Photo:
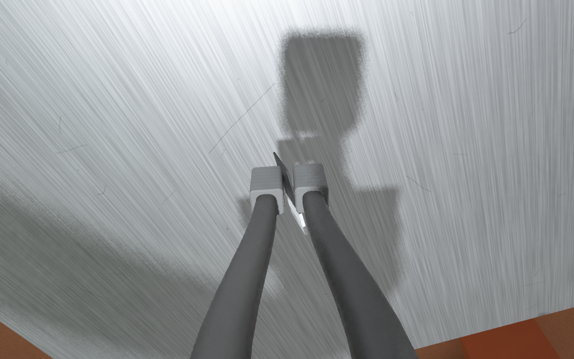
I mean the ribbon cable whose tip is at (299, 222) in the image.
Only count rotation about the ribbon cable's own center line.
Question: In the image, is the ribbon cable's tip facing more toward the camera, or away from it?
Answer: away
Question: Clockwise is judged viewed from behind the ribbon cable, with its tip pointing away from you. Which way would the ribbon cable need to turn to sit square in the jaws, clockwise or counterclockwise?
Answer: clockwise
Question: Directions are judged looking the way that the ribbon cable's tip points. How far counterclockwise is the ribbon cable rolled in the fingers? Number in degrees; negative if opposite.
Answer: 16
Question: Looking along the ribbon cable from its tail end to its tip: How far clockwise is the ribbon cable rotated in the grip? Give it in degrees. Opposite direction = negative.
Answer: -16
